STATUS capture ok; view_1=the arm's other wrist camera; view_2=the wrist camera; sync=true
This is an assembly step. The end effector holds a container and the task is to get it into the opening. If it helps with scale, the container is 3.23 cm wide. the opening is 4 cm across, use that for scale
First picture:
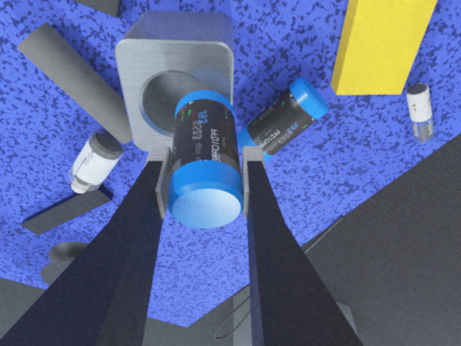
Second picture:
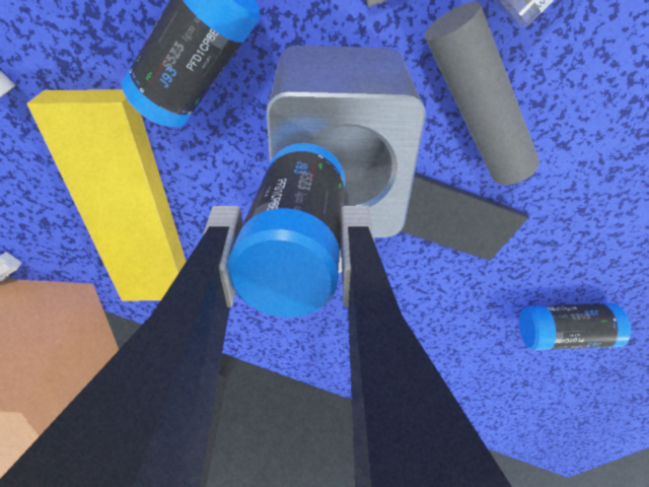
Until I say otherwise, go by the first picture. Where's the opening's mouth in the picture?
[176, 107]
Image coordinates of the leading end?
[204, 112]
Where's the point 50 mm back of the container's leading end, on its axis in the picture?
[206, 180]
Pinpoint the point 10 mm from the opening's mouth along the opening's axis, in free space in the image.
[174, 116]
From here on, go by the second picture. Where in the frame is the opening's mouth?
[345, 171]
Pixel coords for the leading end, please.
[306, 178]
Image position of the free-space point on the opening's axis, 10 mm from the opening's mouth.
[346, 185]
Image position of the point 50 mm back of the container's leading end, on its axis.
[289, 247]
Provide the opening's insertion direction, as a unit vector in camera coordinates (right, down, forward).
[0.00, -0.65, 0.76]
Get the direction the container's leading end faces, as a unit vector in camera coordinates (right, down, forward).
[0.07, -0.56, 0.83]
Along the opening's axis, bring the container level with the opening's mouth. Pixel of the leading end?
[306, 171]
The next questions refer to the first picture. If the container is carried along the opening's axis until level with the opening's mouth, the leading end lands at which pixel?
[205, 107]
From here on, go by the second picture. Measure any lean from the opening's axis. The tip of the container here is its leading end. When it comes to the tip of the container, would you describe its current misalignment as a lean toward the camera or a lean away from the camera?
Away
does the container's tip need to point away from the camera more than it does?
no
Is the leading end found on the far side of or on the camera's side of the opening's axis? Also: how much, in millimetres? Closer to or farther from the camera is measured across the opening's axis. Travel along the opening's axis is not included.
Camera's side, 1 mm
